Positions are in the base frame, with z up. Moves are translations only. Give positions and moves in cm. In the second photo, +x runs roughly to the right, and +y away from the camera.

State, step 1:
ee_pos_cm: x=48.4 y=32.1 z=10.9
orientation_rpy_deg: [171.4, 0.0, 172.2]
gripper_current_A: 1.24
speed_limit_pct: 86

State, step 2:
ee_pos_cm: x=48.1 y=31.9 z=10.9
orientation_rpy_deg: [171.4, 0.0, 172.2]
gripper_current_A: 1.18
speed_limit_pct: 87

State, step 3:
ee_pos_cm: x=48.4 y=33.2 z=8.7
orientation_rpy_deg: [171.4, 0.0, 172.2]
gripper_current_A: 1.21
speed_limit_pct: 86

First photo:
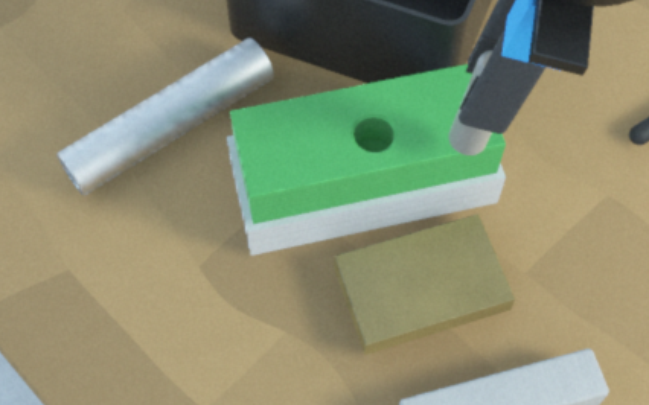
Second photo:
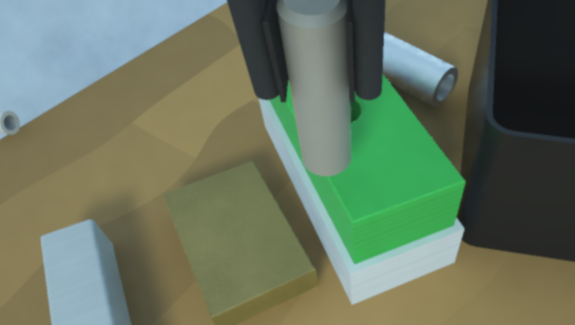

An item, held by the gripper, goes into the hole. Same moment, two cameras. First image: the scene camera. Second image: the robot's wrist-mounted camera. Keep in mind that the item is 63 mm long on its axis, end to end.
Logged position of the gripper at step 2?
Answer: x=48.1 y=31.9 z=10.9
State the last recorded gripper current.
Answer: 1.21 A
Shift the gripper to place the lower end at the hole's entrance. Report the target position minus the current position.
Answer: x=0.8 y=4.3 z=-1.2
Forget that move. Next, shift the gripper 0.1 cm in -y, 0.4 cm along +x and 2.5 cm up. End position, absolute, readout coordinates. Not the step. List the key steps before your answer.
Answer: Now at x=48.4 y=33.2 z=8.7
Move by x=0.4 y=-0.1 z=2.5
x: 48.4 + 0.4 = 48.8
y: 33.2 - 0.1 = 33.1
z: 8.7 + 2.5 = 11.2
Final answer: x=48.8 y=33.1 z=11.2
